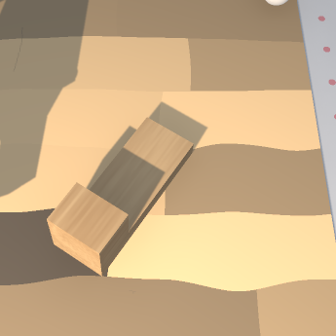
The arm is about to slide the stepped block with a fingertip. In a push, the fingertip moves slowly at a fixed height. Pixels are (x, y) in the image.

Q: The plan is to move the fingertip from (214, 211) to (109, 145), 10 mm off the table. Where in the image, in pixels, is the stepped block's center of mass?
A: (113, 204)

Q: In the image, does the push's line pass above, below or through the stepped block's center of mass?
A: Above it

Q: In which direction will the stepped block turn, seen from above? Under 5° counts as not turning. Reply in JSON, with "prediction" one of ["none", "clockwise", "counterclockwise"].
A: {"prediction": "counterclockwise"}
